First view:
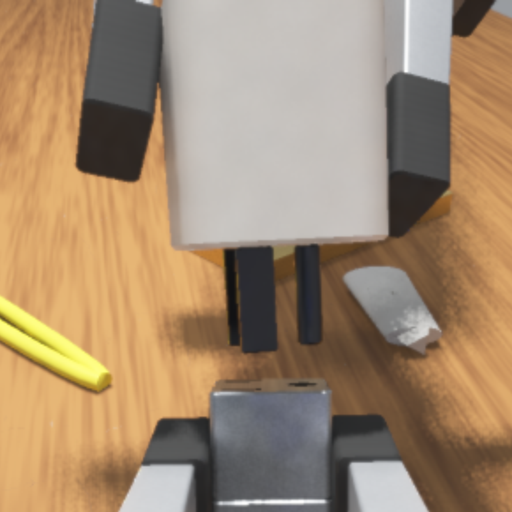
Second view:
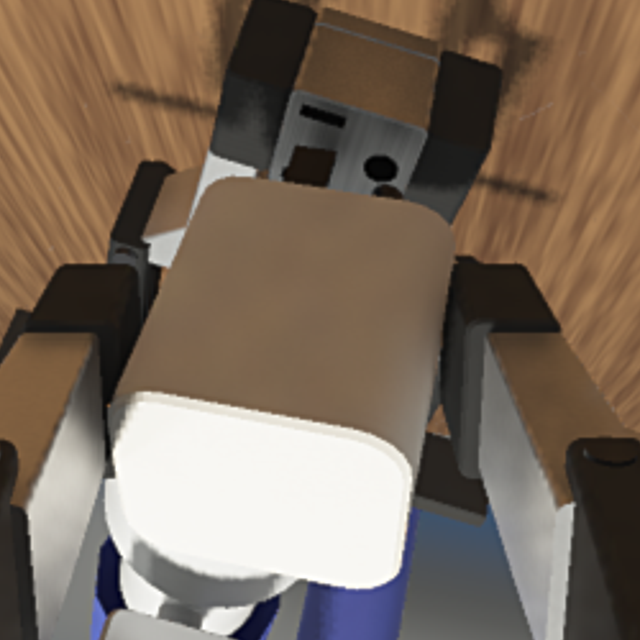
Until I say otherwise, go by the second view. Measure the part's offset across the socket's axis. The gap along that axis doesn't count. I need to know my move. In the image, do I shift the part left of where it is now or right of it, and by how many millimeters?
Left of it, 2 mm
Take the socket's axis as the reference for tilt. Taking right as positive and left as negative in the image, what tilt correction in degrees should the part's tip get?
-2°
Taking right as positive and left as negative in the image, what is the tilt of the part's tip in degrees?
2°
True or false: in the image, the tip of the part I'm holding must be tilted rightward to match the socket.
False
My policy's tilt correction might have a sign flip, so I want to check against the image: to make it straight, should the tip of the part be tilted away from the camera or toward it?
The tip should be tilted away from the camera.
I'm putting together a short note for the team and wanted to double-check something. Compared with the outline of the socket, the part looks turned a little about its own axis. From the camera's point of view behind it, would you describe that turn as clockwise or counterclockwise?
Counterclockwise
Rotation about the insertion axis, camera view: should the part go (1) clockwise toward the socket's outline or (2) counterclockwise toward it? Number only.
1
